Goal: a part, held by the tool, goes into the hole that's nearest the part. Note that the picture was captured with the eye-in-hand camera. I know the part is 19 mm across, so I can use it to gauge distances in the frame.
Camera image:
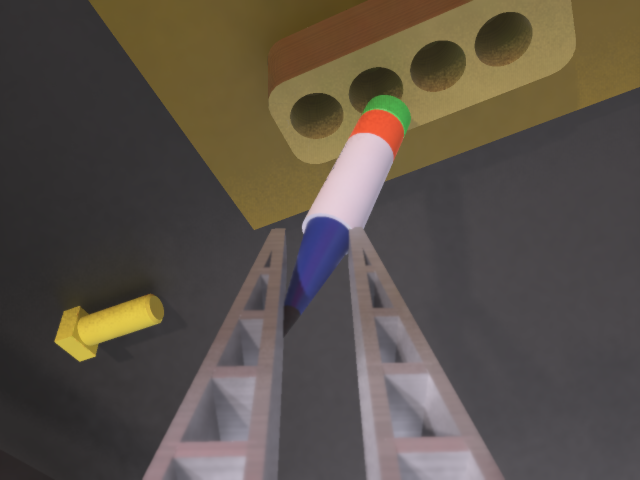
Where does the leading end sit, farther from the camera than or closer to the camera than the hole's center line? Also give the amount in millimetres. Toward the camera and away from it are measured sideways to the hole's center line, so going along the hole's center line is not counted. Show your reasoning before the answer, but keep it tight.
Leading end at (388,114), hole at (375,92)
Gap along the axis ≈ 11.5 mm
Pushed straight in, it lands at (384,99)
Its miss has a component of 9.0 px farther from the camera
Scale that way ≈ 2.08 px/mm
Offset = 9.0 / 2.08 = 4.3 mm
Final answer: farther, 4.3 mm
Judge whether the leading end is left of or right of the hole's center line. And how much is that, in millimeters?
right, 2.5 mm
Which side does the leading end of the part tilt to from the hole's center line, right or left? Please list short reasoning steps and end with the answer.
Leading end at (388,114)
50 mm back along its center line: (349,193)
If it were straight, that would be at (410,193)
The difference has a component of 59.1 px left
At about 2.91 px/mm, that's 59.1 / 2.91 = 20.3 mm
Its rear end leans asin(20.3 / 50) = 24° that way, so its leading end points right
Final answer: right
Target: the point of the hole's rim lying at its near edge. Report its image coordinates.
(369,68)
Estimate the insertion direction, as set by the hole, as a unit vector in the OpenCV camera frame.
[-0.07, -0.69, 0.72]
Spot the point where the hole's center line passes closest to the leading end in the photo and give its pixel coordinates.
(379,107)
